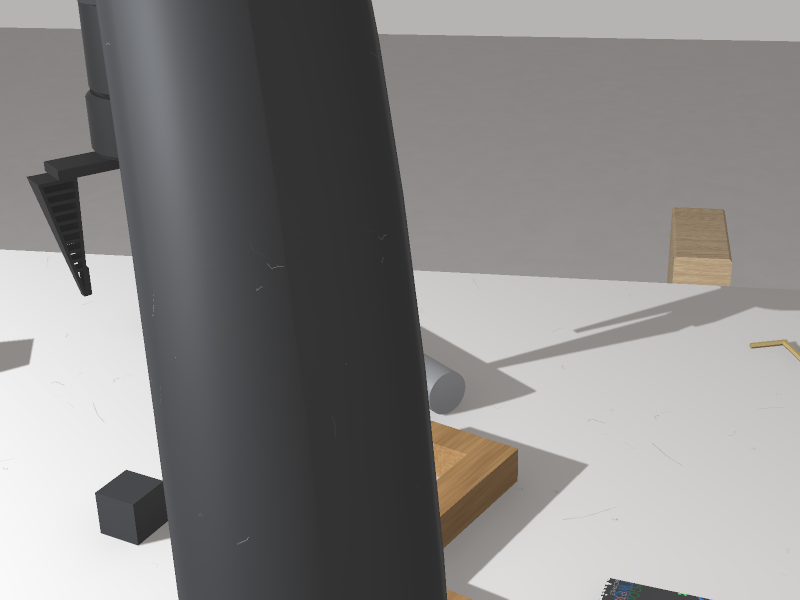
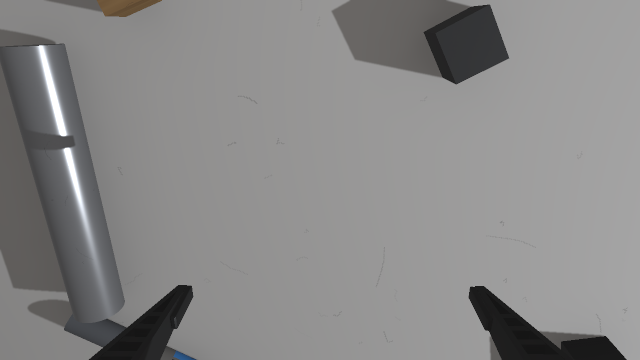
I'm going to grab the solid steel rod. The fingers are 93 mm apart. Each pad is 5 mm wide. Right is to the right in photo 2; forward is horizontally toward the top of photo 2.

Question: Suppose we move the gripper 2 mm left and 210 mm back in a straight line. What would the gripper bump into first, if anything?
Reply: Nothing
